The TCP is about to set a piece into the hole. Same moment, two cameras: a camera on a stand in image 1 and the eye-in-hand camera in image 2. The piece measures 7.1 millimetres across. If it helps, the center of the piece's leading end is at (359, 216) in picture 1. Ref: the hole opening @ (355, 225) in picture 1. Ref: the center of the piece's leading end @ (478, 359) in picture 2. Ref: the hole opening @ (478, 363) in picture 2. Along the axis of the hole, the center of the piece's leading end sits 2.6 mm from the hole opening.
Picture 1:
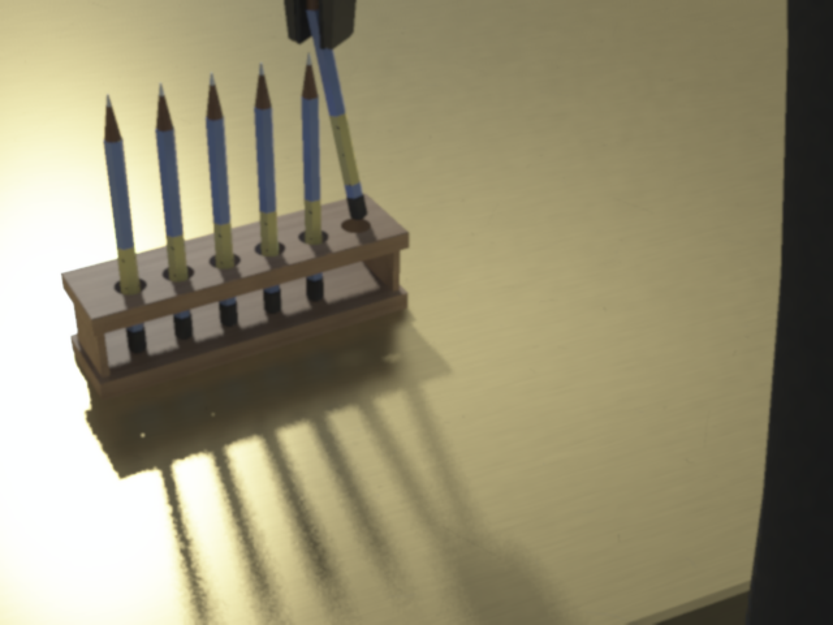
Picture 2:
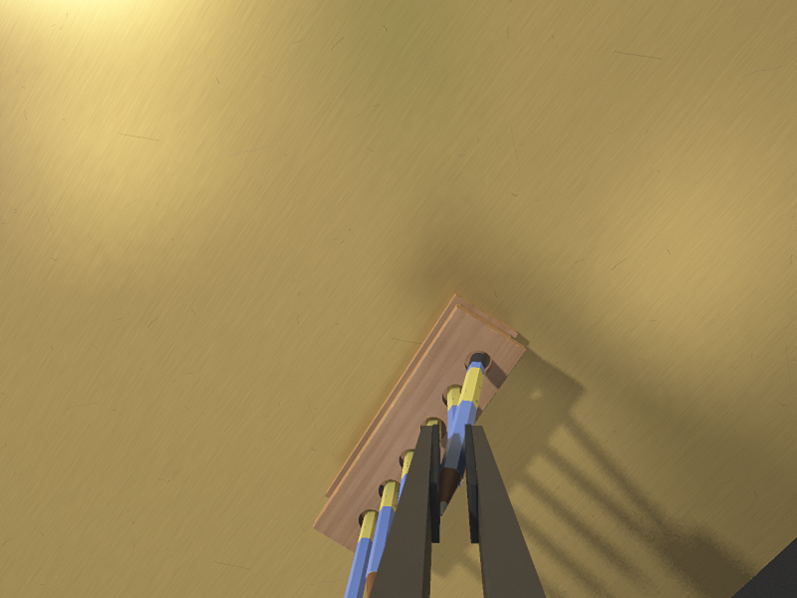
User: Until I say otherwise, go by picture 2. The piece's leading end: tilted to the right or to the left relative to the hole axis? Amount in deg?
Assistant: 9.5 degrees right

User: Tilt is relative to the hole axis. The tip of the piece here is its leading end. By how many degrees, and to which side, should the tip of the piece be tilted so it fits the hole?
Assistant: 9.5° to the left

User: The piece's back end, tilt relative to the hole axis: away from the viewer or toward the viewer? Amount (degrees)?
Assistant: 3.6 degrees away

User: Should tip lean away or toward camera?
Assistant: away

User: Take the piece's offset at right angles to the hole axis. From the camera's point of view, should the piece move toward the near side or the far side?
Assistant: Toward the far side.
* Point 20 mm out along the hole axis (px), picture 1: (355, 180)
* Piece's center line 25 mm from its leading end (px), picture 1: (347, 160)
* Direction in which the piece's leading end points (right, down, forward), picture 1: [0.16, 0.81, 0.56]
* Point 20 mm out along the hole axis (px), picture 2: (481, 378)
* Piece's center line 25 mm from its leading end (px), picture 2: (472, 383)
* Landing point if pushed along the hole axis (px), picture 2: (478, 357)
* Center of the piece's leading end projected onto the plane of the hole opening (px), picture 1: (359, 222)

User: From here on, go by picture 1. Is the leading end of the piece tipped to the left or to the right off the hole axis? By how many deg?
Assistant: 10.1 degrees right

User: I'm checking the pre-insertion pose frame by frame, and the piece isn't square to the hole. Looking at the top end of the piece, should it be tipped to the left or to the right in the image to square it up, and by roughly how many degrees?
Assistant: To the right, about 10.1°
